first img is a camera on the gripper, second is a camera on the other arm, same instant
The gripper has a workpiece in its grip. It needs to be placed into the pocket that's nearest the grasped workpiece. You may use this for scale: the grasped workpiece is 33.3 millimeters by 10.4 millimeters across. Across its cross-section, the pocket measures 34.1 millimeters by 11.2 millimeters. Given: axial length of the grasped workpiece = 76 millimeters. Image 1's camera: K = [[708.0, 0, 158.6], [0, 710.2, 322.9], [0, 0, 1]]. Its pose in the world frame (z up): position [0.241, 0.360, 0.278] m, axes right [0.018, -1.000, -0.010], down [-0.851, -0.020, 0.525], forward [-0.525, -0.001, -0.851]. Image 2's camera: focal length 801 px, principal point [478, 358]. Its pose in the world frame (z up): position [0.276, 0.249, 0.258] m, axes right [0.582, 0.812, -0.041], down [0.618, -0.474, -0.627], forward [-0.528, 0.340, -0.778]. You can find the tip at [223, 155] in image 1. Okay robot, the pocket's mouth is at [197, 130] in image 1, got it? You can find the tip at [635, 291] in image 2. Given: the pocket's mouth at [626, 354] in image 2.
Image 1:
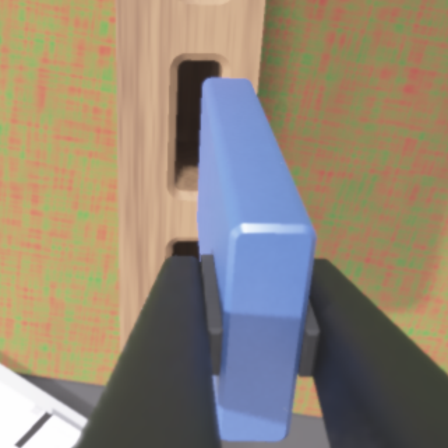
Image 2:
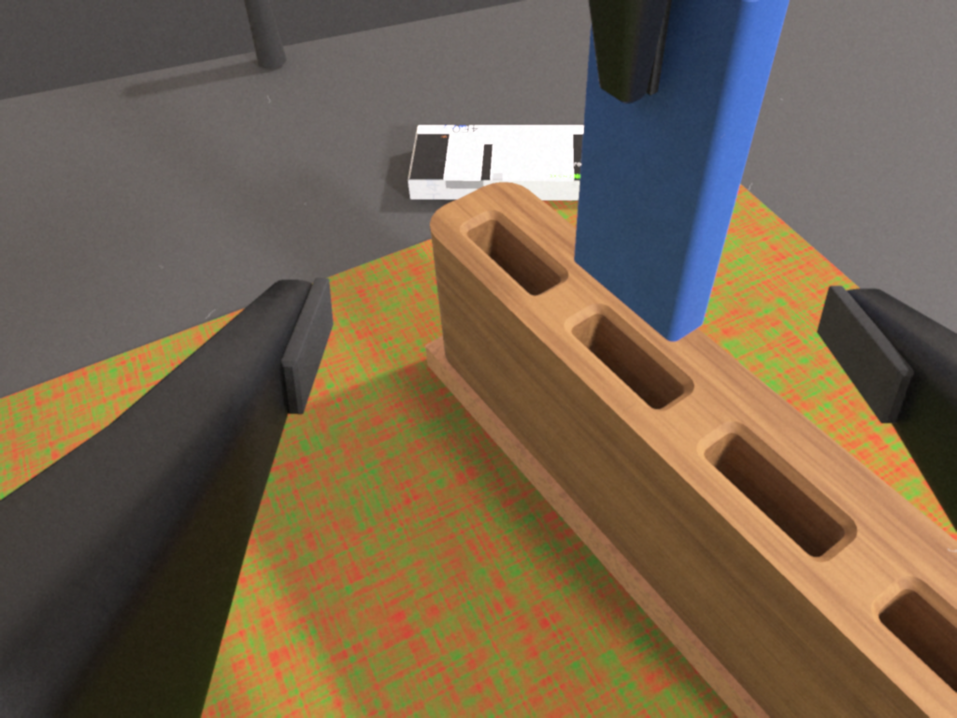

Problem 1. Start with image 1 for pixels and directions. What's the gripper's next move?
Shift the workpiece 5.0 mm left and 2.3 mm to the far side. Then guide it straight in.
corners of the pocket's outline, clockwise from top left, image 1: [177, 61], [223, 62], [215, 194], [173, 193]
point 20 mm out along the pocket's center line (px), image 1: [200, 156]
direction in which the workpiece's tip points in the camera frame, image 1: [0.01, -0.52, 0.85]
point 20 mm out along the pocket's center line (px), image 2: [635, 301]
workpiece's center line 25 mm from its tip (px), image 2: [649, 205]
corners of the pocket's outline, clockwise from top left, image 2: [567, 325], [599, 306], [690, 385], [657, 407]
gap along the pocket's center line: 29.2 mm
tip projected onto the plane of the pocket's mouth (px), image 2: [622, 370]
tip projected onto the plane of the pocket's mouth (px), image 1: [215, 118]
